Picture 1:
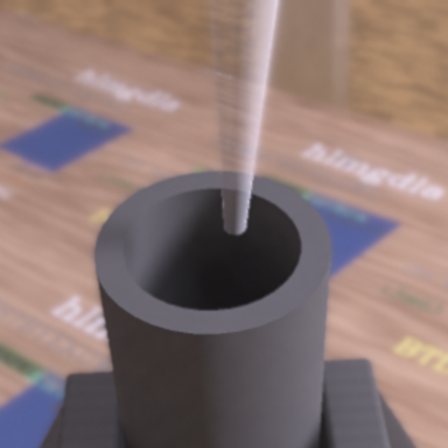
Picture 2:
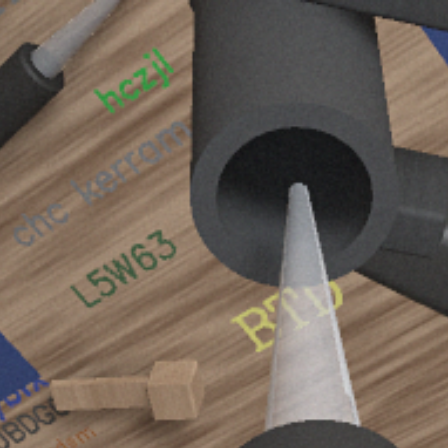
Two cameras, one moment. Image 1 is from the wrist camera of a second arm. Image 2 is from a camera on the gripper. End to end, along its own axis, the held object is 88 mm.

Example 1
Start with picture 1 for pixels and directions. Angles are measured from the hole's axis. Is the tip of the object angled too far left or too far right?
Too far left

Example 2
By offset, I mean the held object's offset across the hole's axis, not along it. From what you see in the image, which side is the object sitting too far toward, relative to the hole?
The right

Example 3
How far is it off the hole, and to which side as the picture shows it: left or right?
2 mm to the right
